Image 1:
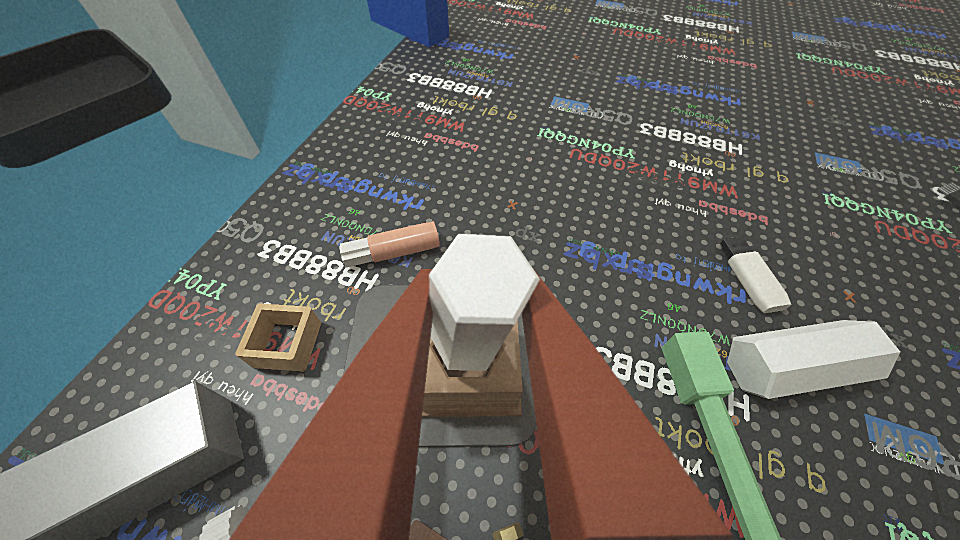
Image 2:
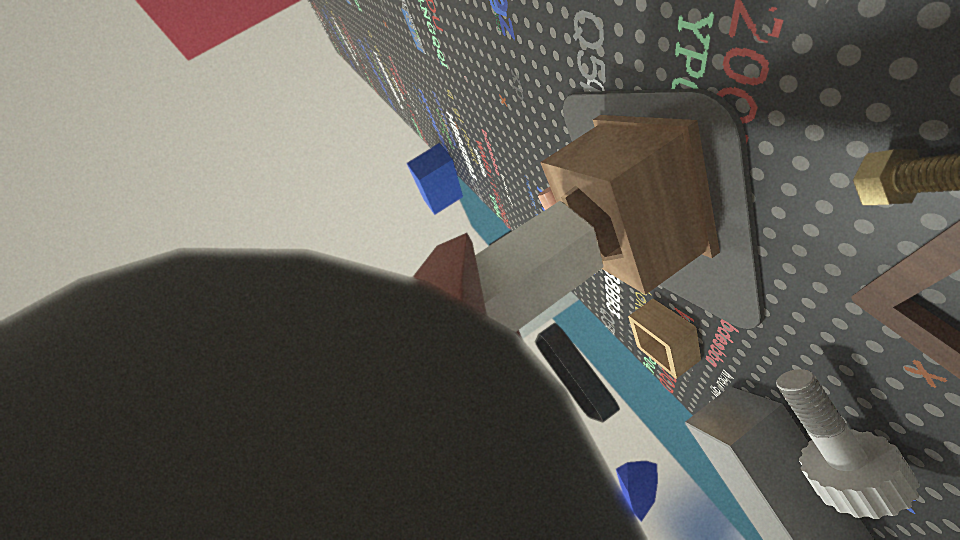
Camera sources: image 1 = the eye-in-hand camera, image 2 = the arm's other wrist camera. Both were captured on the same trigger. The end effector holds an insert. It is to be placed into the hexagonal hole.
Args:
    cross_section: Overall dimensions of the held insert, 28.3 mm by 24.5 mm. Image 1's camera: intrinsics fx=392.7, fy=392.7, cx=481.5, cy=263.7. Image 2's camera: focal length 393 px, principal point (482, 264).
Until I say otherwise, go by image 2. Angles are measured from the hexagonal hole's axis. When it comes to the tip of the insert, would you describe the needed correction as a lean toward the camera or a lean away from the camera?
Toward

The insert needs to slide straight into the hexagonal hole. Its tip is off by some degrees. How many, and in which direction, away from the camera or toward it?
10 degrees, away from the camera.
